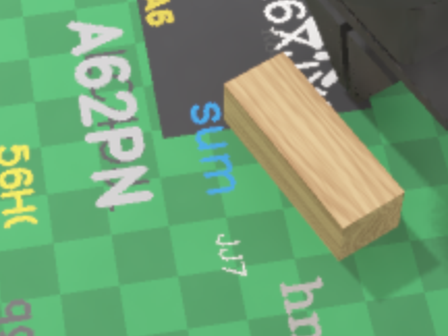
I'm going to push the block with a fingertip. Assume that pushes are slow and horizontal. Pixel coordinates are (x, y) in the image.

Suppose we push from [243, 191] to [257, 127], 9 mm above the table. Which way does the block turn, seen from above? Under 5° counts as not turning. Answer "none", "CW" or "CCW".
CW
